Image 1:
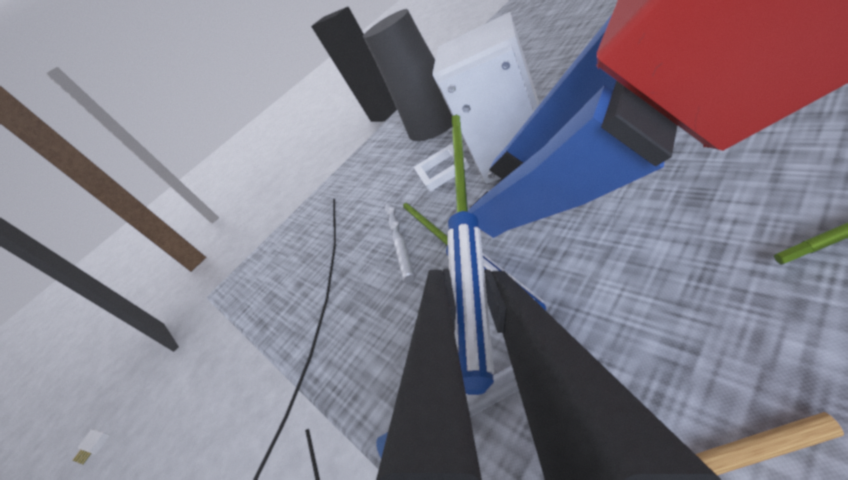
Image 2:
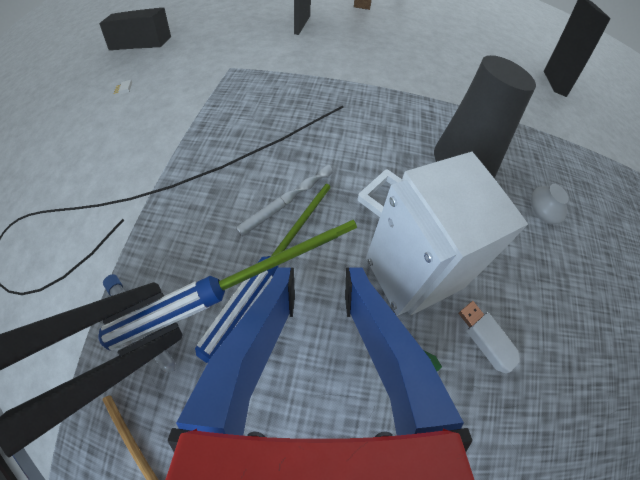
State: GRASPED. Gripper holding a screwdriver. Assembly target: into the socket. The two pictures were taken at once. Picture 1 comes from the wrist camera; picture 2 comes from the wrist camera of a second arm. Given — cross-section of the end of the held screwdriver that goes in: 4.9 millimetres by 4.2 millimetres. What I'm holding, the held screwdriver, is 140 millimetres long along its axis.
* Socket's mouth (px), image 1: [466, 108]
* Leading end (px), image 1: [456, 117]
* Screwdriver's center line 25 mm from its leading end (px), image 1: [458, 149]
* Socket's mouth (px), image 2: [390, 222]
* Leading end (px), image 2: [355, 223]
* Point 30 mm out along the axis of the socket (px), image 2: [335, 243]
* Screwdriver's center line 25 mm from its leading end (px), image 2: [305, 246]
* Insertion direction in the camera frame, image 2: [0.91, -0.33, 0.23]
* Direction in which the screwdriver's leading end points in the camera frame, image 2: [0.90, -0.42, 0.07]
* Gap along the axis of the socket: 19.0 mm
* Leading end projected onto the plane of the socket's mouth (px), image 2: [390, 211]
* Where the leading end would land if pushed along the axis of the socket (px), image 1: [457, 101]
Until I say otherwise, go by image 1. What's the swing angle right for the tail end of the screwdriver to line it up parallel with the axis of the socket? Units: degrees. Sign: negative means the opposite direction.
-5
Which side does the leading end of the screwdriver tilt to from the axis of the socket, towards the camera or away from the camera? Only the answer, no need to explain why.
Towards
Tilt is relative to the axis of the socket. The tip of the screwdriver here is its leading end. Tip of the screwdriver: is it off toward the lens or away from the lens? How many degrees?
Toward the lens, 10°
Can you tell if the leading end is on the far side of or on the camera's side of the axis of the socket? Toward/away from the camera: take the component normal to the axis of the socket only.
Camera's side
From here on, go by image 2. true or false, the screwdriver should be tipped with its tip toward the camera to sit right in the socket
false
